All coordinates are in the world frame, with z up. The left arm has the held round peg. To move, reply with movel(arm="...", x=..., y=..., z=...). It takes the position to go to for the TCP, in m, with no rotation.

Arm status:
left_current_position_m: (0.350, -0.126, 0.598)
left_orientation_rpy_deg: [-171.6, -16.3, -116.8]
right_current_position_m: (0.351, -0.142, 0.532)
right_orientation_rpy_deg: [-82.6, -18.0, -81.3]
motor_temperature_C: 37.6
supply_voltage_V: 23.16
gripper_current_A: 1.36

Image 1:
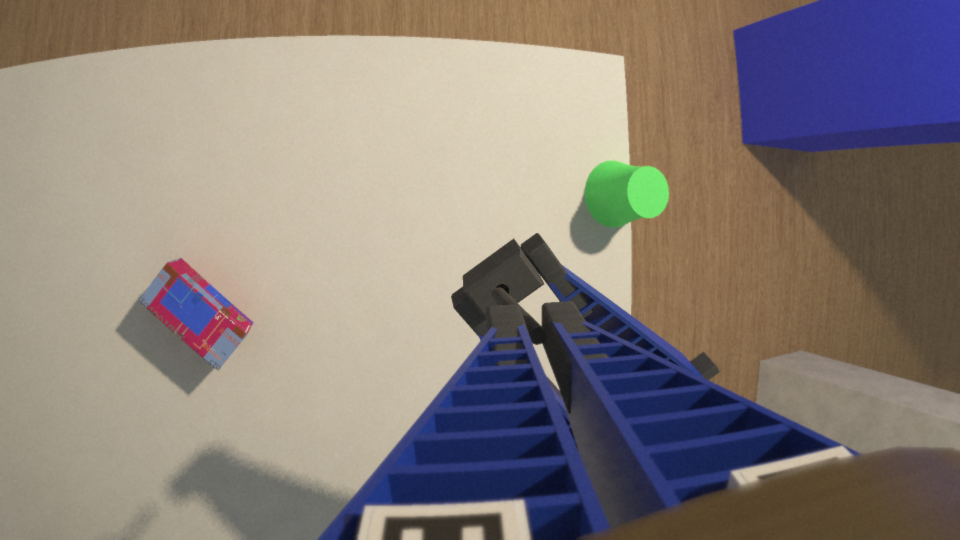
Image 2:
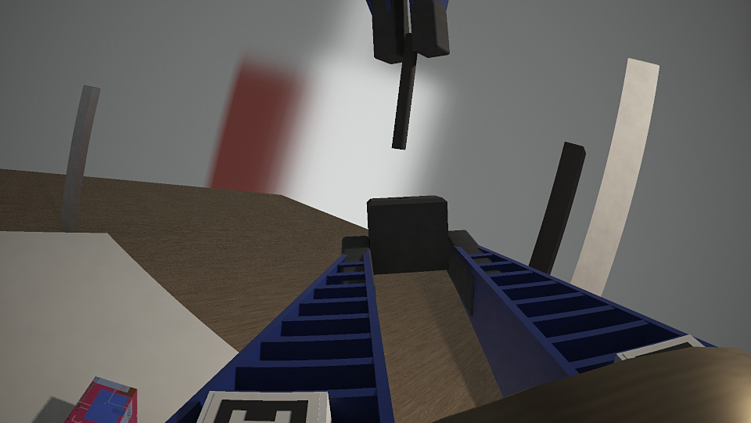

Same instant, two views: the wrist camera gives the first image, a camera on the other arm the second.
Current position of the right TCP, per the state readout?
(0.351, -0.142, 0.532)
